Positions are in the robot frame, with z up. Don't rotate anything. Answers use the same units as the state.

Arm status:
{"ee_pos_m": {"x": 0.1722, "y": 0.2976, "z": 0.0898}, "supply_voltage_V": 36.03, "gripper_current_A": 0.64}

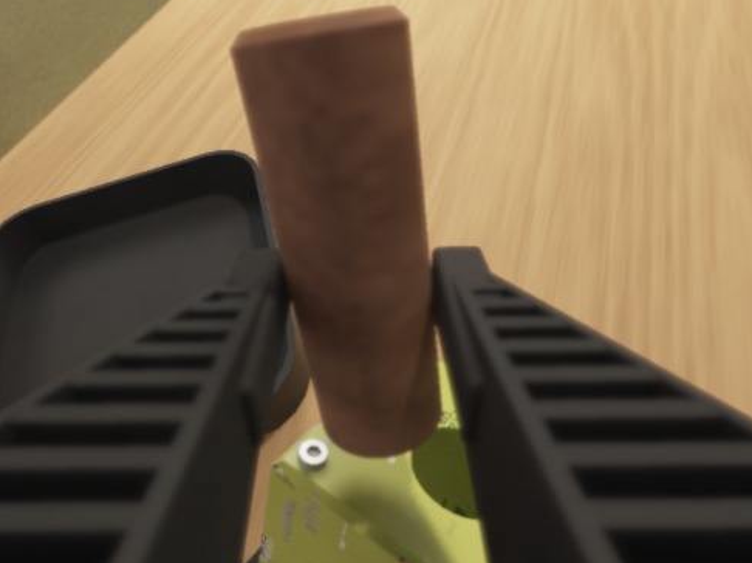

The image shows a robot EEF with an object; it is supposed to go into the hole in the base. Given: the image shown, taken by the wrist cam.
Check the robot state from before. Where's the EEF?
{"x": 0.1722, "y": 0.2976, "z": 0.0898}
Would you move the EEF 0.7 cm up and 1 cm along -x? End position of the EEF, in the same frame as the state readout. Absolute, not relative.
{"x": 0.1622, "y": 0.2976, "z": 0.0968}
